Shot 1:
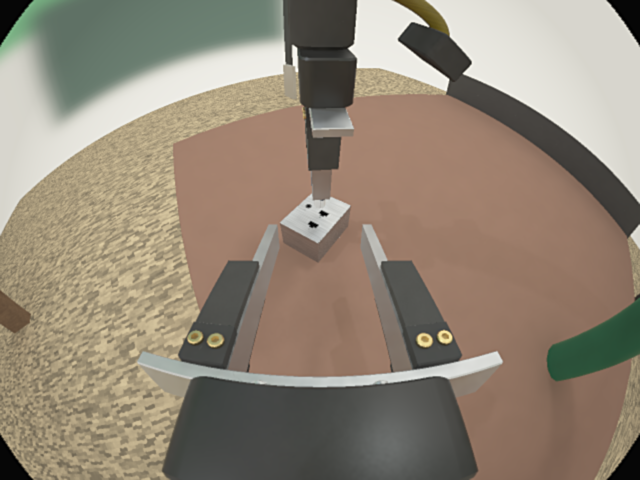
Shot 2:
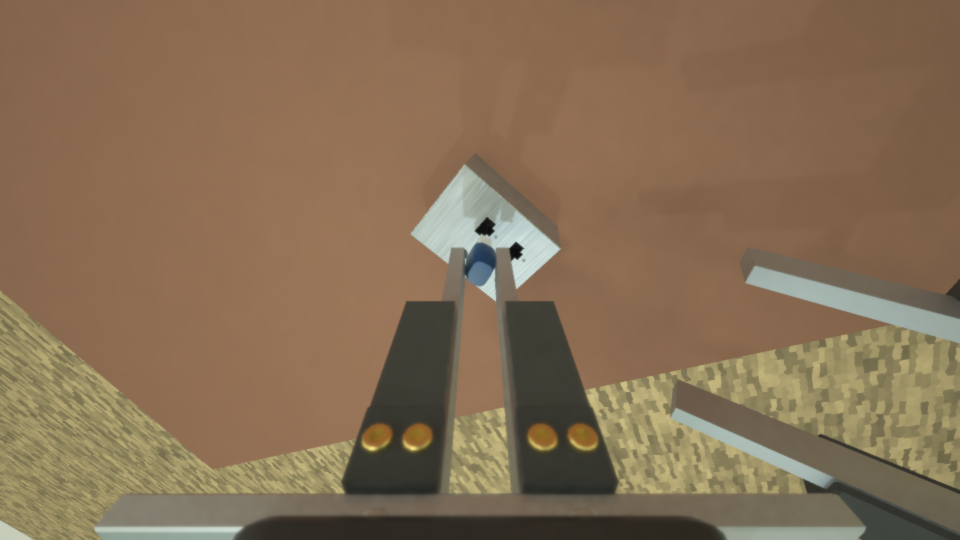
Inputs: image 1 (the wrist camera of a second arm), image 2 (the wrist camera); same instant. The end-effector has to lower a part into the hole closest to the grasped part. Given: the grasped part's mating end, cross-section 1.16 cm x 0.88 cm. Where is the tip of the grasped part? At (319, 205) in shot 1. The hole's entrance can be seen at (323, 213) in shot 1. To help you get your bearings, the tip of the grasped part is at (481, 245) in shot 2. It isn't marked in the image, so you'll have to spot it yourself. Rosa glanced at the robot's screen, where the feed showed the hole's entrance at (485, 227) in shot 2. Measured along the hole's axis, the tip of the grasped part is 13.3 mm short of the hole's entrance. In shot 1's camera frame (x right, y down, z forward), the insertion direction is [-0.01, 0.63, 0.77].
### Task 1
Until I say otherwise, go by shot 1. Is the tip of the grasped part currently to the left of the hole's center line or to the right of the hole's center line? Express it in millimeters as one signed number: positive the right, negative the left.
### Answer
-5.3

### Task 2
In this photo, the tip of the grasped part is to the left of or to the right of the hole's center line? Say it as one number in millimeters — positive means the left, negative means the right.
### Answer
5.3

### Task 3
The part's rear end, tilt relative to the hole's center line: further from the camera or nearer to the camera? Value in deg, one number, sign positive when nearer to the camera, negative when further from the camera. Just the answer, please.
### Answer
6.6

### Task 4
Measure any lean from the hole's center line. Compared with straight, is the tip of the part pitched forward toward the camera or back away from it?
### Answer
The tip is pitched back away from the camera.

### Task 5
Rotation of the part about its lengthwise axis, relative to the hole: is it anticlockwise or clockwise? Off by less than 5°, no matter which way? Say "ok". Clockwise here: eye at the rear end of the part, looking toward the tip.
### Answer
anticlockwise
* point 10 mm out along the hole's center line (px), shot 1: (324, 207)
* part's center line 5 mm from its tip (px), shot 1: (319, 202)
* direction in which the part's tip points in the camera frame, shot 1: [-0.04, 0.54, 0.84]
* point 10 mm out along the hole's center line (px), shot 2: (482, 234)
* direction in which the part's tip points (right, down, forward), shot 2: [0.02, -0.45, 0.89]
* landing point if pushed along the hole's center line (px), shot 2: (484, 236)
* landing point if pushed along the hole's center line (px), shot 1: (319, 213)
